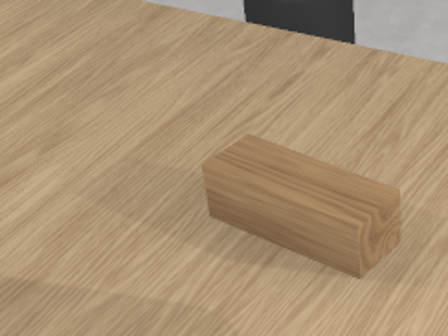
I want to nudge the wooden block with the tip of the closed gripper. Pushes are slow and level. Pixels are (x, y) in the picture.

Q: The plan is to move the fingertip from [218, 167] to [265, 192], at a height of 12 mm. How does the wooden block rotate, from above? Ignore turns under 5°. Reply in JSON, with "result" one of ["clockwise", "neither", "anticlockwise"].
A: {"result": "neither"}
